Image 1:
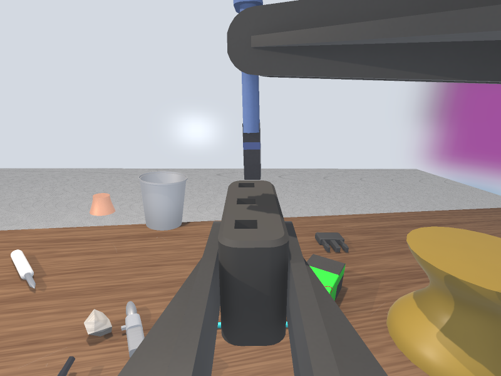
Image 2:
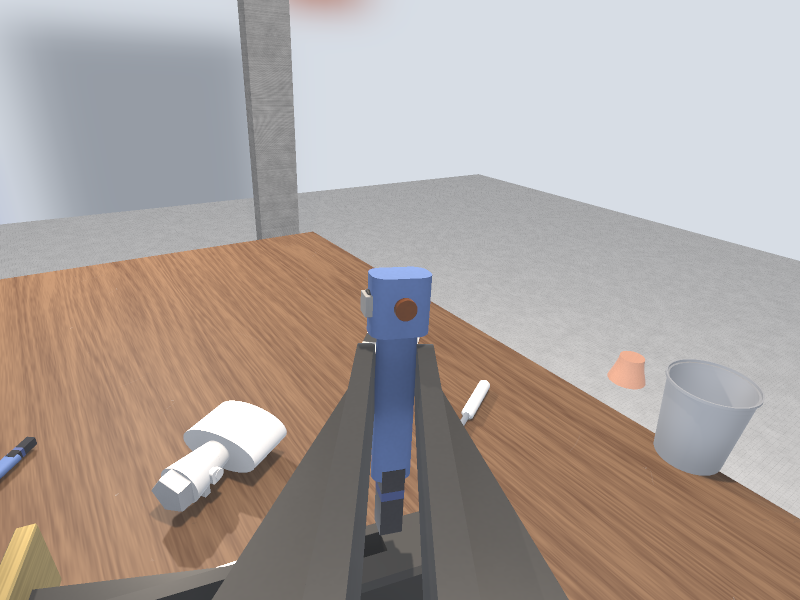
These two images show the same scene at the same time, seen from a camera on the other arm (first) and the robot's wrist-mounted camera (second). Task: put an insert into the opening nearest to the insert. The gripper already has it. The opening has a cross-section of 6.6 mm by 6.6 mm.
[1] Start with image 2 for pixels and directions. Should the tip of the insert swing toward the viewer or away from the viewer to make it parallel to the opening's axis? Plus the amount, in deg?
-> away, 2°

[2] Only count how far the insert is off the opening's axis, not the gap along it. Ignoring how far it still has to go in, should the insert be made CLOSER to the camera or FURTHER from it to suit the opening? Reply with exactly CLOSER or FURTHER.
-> FURTHER

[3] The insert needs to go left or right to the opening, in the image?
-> Left

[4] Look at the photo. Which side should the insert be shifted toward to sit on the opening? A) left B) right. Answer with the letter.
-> A

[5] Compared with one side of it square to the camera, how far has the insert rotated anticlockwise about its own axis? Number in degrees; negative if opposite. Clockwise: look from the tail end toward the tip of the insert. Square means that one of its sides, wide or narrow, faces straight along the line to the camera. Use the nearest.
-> 17

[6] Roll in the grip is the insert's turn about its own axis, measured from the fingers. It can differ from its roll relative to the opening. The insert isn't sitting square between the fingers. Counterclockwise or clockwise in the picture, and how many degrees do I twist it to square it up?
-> Clockwise, 16°

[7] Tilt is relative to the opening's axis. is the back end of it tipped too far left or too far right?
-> right

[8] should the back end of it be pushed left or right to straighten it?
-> left

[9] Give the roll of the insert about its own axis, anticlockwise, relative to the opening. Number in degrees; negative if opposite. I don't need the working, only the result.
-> -4
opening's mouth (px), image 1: (246, 201)
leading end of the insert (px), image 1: (252, 178)
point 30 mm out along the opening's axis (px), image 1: (245, 115)
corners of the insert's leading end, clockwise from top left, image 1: (245, 176), (261, 176), (260, 179), (244, 180)
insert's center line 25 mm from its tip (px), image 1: (251, 106)
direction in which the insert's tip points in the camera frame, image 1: [0.02, 0.96, 0.26]
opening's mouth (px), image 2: (371, 544)
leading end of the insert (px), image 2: (387, 525)
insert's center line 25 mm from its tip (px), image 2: (391, 444)
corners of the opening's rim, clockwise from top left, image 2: (356, 538), (379, 531), (387, 550), (363, 557)
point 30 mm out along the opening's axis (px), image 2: (371, 452)
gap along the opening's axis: 7.5 mm
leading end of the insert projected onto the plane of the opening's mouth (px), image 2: (387, 547)
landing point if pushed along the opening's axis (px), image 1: (252, 197)
